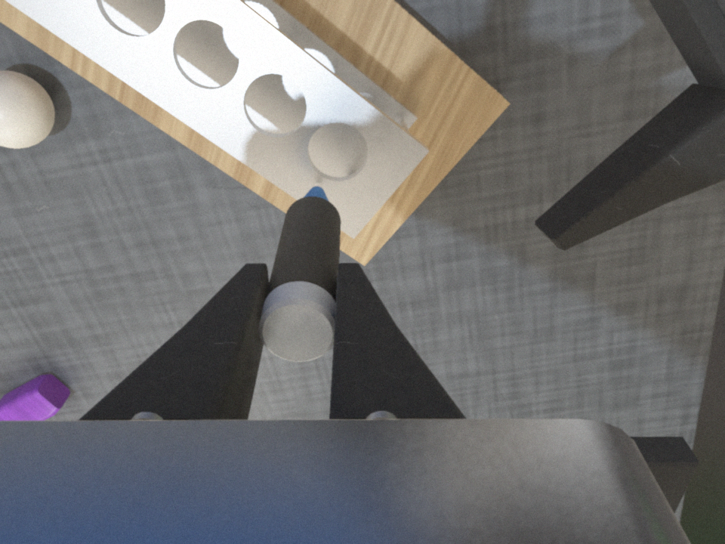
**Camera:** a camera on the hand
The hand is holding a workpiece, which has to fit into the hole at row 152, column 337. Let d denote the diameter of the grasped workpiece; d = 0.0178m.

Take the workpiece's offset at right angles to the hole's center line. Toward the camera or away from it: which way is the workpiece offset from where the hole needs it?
Away

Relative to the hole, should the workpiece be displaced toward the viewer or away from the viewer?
Toward the viewer

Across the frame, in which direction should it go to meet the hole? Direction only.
right

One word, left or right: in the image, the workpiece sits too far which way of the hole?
left
